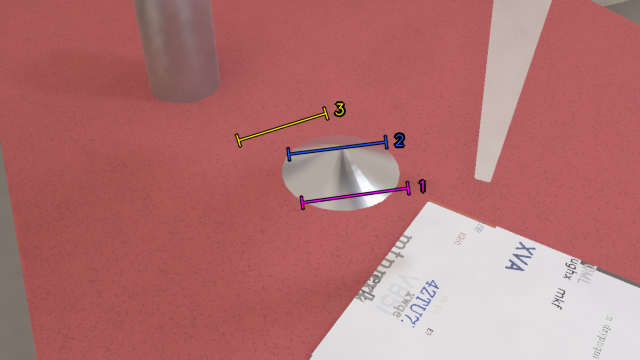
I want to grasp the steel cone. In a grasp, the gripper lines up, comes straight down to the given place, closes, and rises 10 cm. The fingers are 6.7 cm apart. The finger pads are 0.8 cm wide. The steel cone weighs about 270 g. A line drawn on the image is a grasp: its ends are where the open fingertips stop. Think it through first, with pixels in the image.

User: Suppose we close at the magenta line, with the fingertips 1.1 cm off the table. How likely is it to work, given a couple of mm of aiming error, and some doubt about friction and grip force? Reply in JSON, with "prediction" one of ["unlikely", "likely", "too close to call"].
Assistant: Open fingertips: (302, 202) and (408, 188)
Way in: clear.
Between the pads: nothing. They close 0.9 cm short of it.
Answer: {"prediction": "unlikely"}
